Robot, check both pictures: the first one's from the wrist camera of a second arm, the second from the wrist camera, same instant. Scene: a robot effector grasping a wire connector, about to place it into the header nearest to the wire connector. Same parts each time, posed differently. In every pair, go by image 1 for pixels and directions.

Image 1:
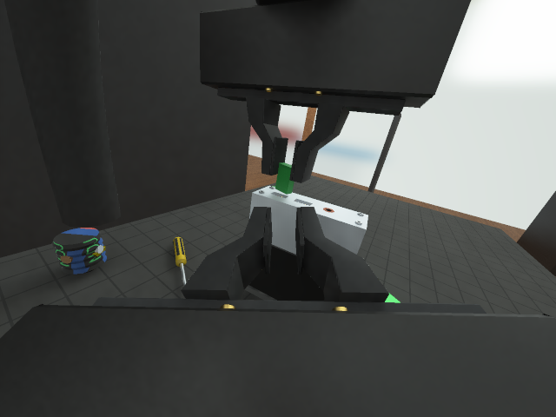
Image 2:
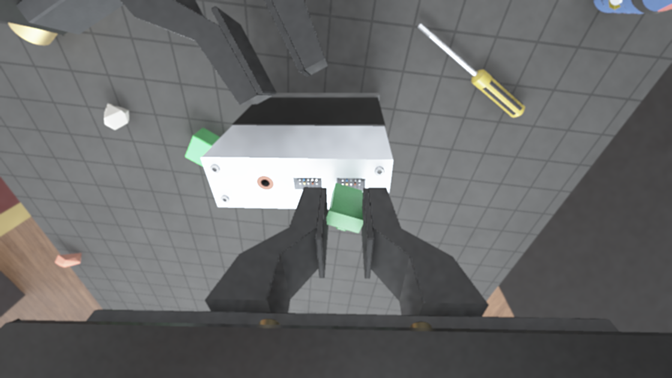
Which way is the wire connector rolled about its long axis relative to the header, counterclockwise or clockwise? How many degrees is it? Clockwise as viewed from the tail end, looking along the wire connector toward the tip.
clockwise, 17 deg

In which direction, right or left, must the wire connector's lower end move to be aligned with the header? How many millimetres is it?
left, 2 mm

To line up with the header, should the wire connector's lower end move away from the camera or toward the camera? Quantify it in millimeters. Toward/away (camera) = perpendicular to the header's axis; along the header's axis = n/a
toward, 1 mm

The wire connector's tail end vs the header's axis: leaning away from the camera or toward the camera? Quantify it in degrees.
toward, 2 deg
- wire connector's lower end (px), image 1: [283, 191]
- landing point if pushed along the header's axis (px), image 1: [282, 195]
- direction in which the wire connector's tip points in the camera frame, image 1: [-0.17, 0.89, 0.42]
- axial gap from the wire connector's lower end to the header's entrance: 3 mm

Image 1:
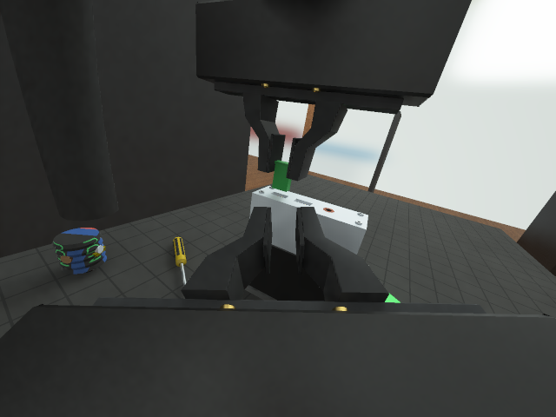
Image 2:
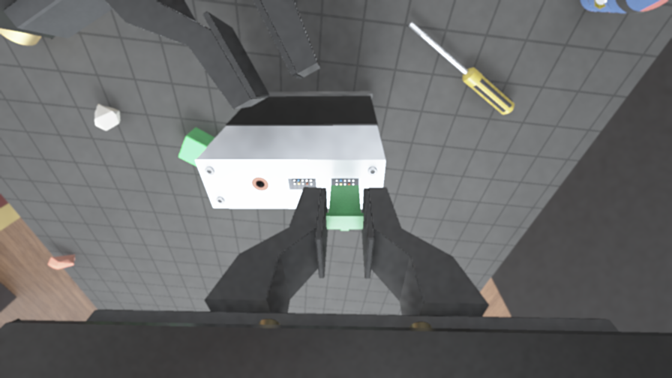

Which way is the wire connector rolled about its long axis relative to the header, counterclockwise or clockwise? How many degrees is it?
0 deg

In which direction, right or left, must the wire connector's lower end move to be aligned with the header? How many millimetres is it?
0 mm

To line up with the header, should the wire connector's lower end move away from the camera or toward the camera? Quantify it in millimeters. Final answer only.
0 mm

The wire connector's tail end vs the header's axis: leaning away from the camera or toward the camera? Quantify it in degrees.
0 deg
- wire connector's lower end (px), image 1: [280, 189]
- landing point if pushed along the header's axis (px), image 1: [279, 194]
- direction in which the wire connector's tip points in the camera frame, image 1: [-0.15, 0.91, 0.39]
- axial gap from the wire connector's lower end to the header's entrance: 5 mm
